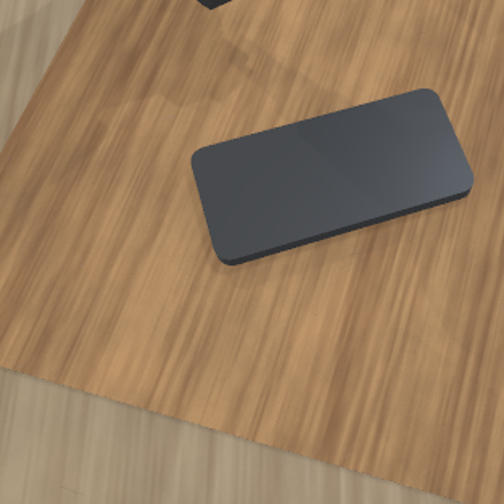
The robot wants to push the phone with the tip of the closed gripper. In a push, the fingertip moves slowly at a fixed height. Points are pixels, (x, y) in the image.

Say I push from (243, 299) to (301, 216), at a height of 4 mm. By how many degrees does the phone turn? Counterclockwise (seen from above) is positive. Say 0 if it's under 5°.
-13
